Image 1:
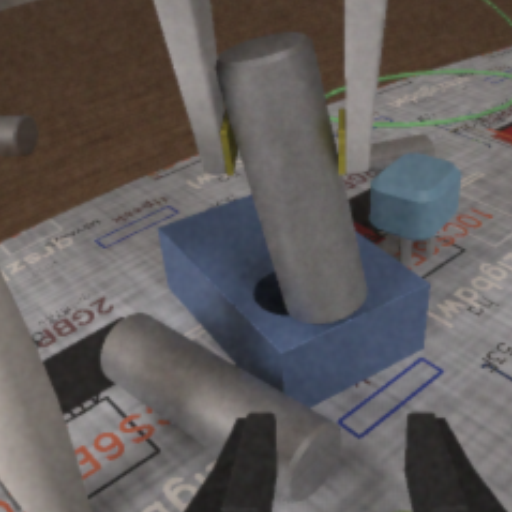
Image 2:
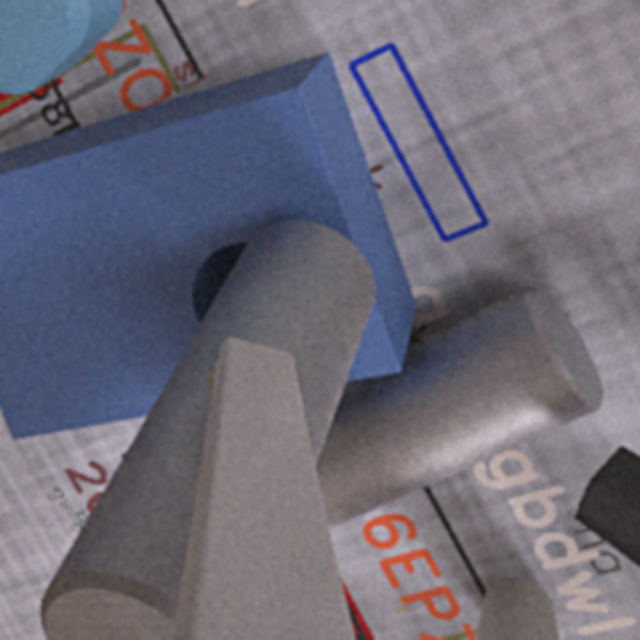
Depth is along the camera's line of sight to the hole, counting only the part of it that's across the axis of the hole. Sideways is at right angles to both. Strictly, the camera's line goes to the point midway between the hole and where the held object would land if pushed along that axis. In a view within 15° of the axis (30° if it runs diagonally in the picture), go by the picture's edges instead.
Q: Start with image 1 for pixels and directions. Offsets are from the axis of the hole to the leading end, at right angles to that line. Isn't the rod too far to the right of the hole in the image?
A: Yes
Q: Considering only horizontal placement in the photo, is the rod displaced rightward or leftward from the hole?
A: It's displaced rightward.
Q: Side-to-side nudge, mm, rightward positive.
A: -10.7 mm
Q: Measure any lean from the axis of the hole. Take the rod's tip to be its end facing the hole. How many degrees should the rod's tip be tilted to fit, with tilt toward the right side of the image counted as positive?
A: -11.0°
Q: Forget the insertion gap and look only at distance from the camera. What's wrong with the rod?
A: Too close to the camera.
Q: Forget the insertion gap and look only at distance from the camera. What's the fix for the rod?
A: Move it away from the camera.
